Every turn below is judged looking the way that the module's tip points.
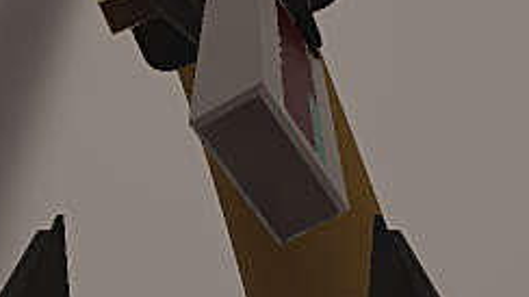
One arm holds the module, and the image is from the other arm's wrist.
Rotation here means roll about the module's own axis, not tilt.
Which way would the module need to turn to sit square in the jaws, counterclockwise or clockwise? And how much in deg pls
12° counterclockwise
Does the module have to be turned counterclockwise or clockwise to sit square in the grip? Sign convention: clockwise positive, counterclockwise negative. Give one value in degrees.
-12
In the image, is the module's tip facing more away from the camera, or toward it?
toward
